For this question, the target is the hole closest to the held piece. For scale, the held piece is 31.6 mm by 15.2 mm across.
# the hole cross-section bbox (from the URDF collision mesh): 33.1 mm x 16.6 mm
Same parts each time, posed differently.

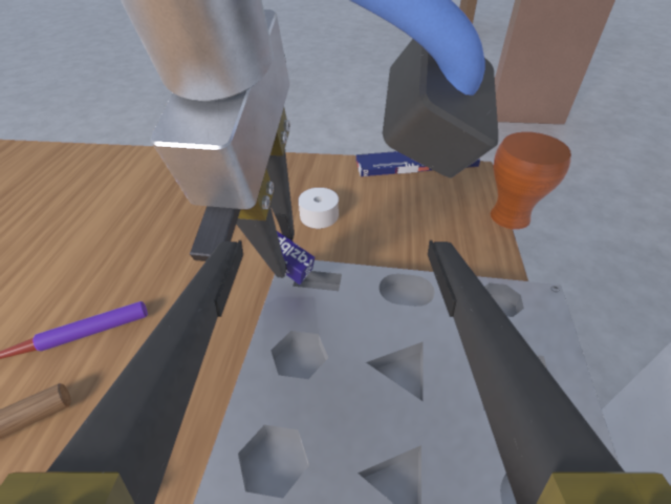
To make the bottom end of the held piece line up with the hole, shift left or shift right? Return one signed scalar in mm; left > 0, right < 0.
-19
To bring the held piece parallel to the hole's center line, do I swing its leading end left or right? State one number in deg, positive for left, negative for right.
-6
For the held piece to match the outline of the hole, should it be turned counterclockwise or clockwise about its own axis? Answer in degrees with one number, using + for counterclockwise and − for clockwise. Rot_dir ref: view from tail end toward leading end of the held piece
+25
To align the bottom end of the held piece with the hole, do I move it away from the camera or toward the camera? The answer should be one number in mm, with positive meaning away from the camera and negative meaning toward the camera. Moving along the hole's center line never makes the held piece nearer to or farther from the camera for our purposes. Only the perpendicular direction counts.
-6
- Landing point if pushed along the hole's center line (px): (289, 277)
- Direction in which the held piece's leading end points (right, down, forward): [-0.13, 0.44, 0.89]

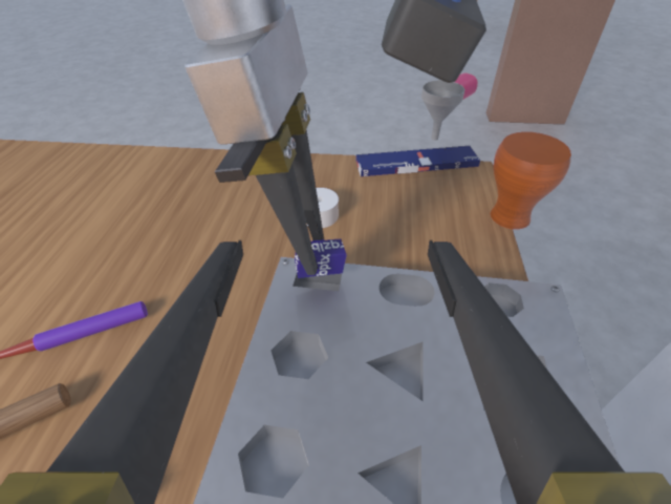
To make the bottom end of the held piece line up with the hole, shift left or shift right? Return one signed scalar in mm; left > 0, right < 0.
+1
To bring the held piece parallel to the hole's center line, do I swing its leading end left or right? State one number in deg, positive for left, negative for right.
-8
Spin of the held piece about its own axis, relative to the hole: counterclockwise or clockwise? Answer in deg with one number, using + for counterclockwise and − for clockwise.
+22
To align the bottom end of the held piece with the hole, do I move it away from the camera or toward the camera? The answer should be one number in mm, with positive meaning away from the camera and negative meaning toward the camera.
-2
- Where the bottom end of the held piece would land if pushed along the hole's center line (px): (319, 277)
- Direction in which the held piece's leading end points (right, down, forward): [-0.12, 0.68, 0.72]

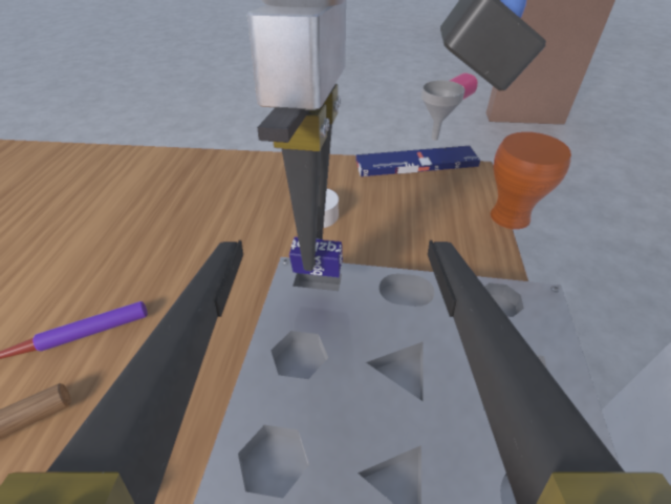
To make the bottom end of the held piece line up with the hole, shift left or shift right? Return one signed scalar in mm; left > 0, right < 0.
+1
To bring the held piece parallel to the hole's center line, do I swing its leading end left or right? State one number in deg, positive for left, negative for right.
+2
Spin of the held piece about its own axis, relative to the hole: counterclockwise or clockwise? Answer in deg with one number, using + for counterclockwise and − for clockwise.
-1
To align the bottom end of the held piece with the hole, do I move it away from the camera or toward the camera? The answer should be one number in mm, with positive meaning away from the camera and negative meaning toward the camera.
+3
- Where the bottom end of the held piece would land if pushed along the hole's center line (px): (319, 283)
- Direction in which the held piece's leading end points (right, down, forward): [0.04, 0.62, 0.79]

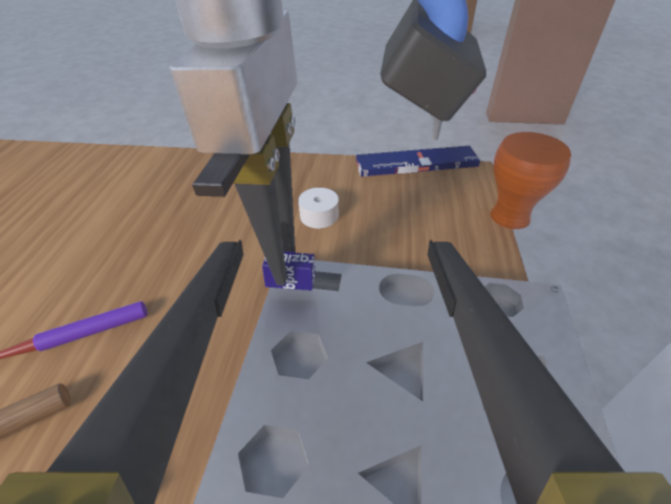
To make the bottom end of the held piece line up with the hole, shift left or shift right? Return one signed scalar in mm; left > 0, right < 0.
-19
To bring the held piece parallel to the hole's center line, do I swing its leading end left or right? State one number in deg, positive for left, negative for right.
-2
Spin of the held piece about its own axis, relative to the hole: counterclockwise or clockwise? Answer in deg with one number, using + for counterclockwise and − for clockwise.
+3
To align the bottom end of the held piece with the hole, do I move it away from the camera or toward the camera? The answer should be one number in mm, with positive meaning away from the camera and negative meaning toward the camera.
+7
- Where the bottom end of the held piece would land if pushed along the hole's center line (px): (291, 290)
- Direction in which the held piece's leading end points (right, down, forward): [-0.01, 0.75, 0.66]

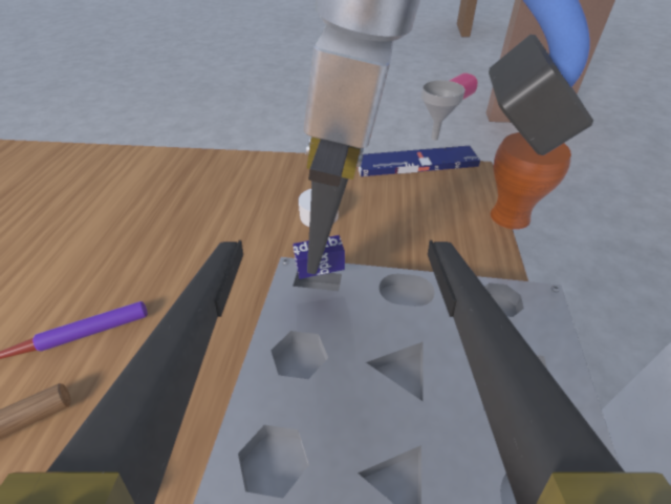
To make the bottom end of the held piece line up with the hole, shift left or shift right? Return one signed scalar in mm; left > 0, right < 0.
+2
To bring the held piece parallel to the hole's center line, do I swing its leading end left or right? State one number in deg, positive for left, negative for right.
0
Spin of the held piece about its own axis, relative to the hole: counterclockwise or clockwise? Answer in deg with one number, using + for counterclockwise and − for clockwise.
+22
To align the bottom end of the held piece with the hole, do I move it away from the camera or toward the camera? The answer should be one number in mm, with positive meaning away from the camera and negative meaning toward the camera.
+1
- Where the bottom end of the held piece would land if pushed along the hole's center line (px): (320, 280)
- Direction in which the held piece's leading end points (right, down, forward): [0.02, 0.65, 0.76]

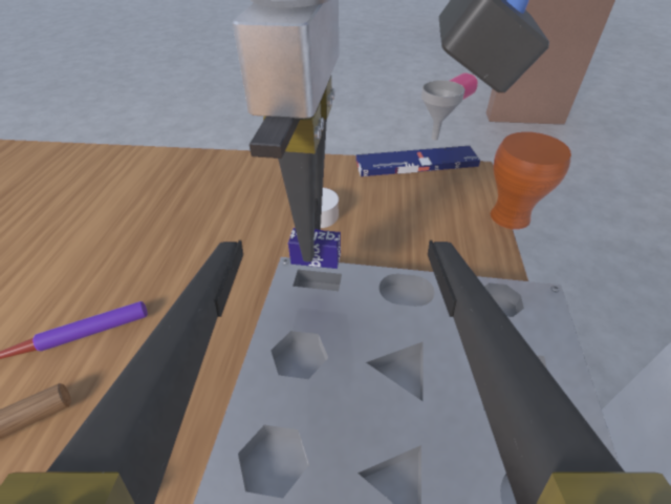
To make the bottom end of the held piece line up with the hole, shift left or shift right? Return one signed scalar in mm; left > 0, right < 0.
0
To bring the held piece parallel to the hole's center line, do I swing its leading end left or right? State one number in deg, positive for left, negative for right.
0
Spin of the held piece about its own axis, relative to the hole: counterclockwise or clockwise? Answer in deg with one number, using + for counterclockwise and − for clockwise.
0
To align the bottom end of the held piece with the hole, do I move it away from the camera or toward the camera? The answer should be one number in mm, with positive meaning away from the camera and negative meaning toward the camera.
0
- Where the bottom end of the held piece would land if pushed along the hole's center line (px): (317, 280)
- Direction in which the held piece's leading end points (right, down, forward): [0.02, 0.71, 0.70]

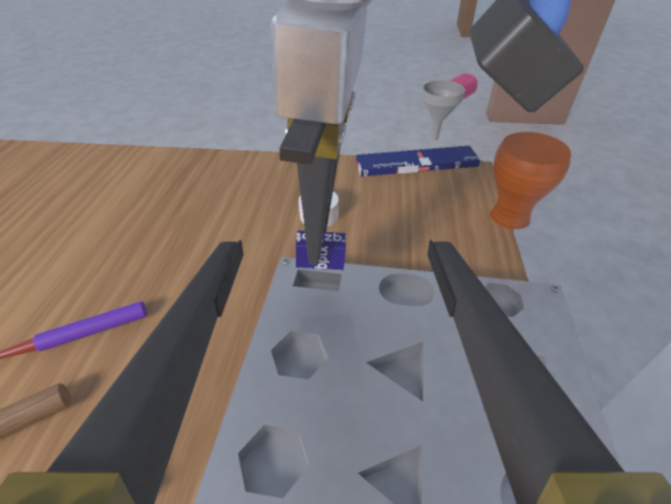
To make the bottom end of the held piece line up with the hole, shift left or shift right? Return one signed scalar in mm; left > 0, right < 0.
+3
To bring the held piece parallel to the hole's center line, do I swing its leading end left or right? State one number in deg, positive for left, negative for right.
-4
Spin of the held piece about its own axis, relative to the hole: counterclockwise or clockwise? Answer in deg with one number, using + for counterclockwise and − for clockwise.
+8
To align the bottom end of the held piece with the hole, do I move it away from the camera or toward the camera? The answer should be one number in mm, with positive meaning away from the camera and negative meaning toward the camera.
+3
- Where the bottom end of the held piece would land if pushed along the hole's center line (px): (321, 282)
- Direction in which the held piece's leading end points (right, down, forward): [-0.06, 0.70, 0.71]
